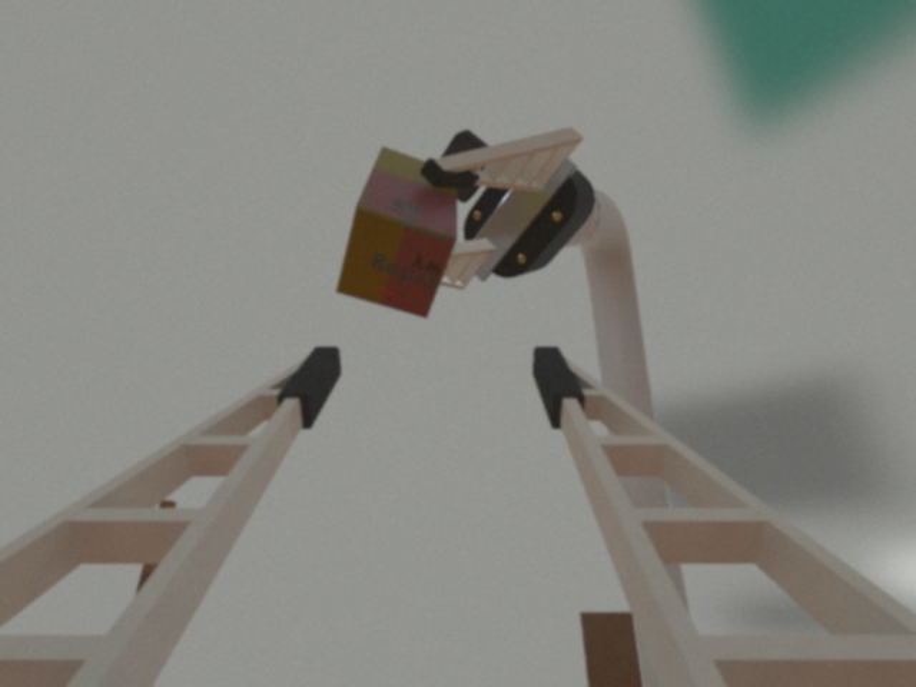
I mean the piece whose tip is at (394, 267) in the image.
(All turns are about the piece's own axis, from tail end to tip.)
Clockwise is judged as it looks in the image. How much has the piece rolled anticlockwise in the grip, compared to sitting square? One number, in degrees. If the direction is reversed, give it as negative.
14

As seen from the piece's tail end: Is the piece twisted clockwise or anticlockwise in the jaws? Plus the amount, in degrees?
14 degrees clockwise
